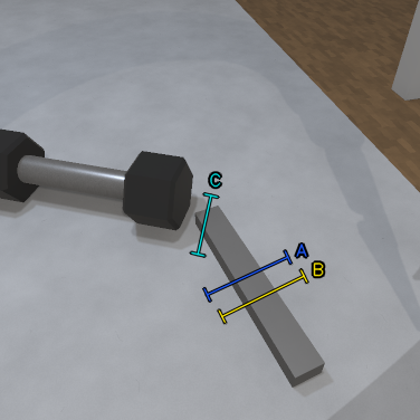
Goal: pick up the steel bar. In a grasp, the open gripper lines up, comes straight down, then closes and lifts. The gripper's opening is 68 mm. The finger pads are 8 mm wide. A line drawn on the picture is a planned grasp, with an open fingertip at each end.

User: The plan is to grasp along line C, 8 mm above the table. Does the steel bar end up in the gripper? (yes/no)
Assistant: no
